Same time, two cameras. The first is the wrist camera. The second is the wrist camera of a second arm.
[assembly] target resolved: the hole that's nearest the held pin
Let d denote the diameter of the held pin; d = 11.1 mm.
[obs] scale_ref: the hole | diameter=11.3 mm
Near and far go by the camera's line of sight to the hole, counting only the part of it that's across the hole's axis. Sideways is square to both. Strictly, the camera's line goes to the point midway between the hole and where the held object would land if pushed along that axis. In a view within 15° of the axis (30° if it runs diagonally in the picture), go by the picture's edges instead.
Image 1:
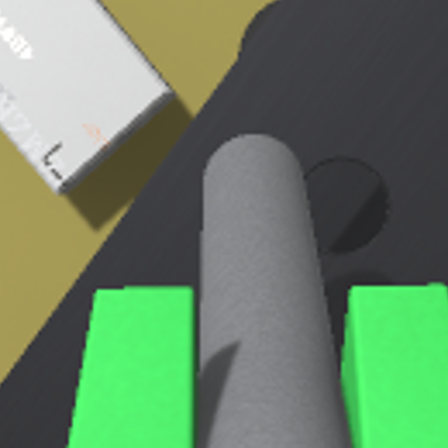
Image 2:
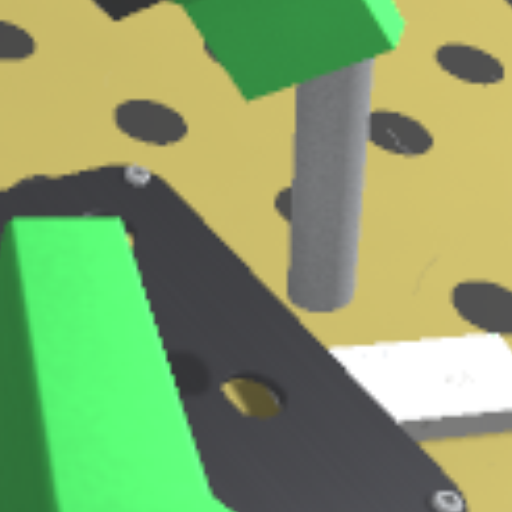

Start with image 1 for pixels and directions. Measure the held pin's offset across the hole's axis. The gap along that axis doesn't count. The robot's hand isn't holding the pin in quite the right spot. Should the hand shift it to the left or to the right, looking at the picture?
It should shift it to the right.

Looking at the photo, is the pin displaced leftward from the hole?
Yes

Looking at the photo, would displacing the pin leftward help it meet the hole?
No

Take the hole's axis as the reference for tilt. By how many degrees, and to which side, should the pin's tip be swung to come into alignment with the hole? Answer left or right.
5 degrees, right

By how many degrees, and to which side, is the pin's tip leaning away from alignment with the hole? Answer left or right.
5 degrees, left

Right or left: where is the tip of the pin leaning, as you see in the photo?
left

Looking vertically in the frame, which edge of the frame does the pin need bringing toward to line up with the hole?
The bottom edge

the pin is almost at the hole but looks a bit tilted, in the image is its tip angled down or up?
its tip is angled up.

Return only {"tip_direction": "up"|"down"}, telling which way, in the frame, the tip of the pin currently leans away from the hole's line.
{"tip_direction": "up"}

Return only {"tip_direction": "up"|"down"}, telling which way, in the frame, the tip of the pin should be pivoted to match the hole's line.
{"tip_direction": "down"}
